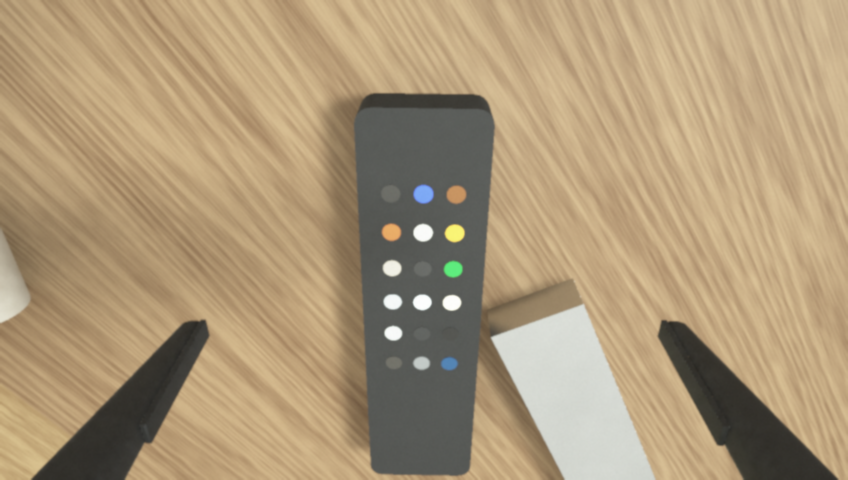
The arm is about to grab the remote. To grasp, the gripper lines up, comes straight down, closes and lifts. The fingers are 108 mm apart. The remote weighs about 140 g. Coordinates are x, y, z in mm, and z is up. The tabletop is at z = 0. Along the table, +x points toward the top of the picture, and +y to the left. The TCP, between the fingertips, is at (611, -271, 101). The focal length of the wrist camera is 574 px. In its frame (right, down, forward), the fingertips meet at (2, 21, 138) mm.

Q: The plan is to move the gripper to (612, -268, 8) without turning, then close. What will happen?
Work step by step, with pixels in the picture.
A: Open fingertips: (283, 173) and (566, 172)
Their height above the table: 8 mm
Way in: clear.
The fingers overlap it by 12 mm from their tips.
Width at the pads: 48 mm
Once gripped, the pads press on it head-on.
Weight: about 140 g
Center of mass: (422, 311), 63 mm horizontally from the middle of where it's gripped
The pads can hold that.
Answer: It's held firmly, and lifts cleanly.

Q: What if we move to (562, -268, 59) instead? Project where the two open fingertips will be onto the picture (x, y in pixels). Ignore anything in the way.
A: (265, 364) and (578, 364)

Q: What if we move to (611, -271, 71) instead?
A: (243, 263) and (622, 263)
